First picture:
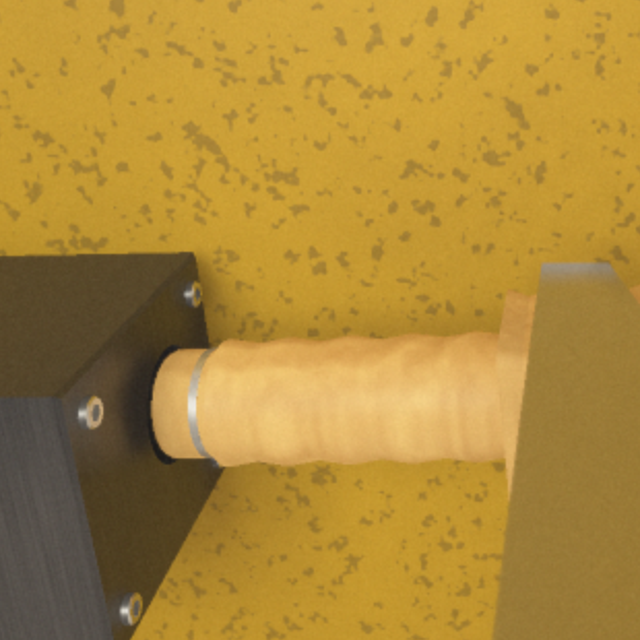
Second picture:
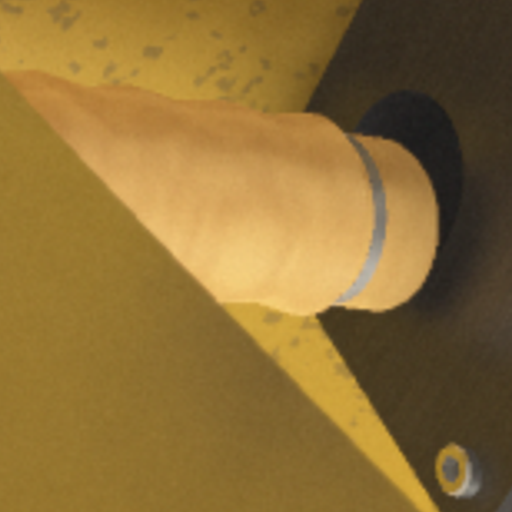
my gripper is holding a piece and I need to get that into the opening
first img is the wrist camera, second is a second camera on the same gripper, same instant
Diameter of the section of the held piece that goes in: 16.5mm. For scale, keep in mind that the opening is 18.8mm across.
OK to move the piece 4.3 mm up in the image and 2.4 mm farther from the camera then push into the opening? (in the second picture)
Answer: Not yet. Tilt the piece's back end 4 degrees up in the image, pivoting on its tip. Then make that move, and guide it straight in.
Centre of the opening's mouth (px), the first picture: [172, 404]
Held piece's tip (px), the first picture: [176, 403]
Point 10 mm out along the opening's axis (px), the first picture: [234, 403]
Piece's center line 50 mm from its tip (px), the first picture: [499, 395]
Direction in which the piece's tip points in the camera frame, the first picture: [-0.99, 0.05, 0.12]
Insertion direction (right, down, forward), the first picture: [-1.00, 0.02, 0.05]
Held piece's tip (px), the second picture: [382, 224]
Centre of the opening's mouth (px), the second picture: [397, 182]
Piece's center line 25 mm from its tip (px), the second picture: [146, 190]
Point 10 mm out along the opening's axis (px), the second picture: [306, 162]
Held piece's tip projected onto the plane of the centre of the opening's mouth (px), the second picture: [406, 229]
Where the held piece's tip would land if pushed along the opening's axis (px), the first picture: [159, 403]
